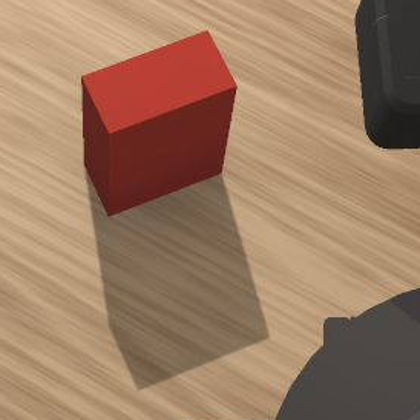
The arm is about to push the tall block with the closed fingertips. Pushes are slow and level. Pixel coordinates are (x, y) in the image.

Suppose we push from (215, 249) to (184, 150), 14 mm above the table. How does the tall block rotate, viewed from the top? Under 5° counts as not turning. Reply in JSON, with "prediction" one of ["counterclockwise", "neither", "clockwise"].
{"prediction": "counterclockwise"}
